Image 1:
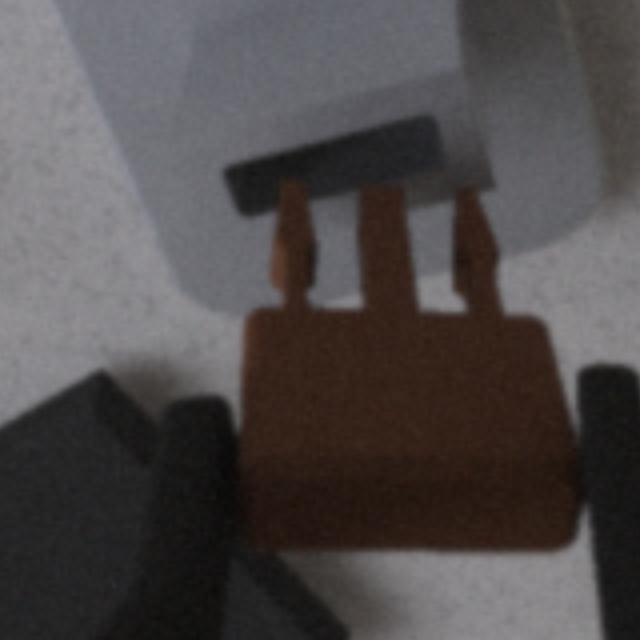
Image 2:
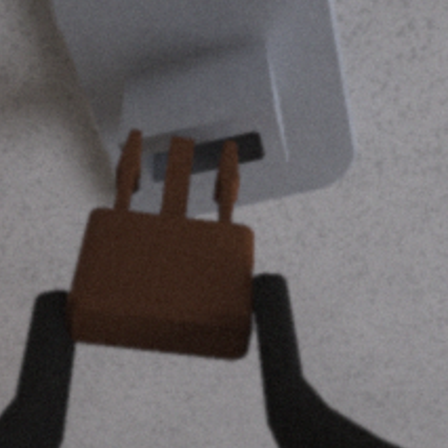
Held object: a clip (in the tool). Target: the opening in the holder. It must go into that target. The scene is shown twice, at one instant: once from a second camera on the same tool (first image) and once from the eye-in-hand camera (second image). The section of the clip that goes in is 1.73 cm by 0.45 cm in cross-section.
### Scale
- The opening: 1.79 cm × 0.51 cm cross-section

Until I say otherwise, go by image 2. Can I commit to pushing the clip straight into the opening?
No. Tilt the clip's rear end 3 deg right, pivoting on its tip. Roll it 21 deg counterclockwise, as seen from its rear end. Shift the clip 3 mm right and 3 mm away from the camera. Then slide it straight in.

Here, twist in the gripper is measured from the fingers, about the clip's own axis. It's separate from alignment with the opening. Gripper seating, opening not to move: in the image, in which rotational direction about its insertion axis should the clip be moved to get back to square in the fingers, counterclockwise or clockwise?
Counterclockwise

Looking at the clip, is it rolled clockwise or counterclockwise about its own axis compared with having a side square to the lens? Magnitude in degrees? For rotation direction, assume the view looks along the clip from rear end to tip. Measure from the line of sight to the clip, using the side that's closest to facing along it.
Counterclockwise, 1 deg
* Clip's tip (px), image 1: (379, 209)
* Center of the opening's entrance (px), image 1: (335, 167)
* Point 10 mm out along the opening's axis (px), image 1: (332, 229)
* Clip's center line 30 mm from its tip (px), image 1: (404, 428)
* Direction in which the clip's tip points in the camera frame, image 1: [-0.11, -0.55, 0.83]
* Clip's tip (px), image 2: (181, 148)
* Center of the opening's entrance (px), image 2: (204, 157)
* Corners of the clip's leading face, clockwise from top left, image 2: (130, 128), (236, 141), (231, 167), (128, 154)
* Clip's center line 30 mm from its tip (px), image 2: (164, 282)
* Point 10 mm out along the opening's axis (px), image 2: (205, 195)
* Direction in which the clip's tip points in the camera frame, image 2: [0.05, -0.65, 0.76]
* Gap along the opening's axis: 2 mm
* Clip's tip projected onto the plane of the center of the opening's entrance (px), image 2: (182, 141)
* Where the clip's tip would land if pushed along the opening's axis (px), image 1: (379, 197)

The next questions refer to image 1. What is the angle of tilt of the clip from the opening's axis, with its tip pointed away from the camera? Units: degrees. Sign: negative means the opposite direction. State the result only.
1
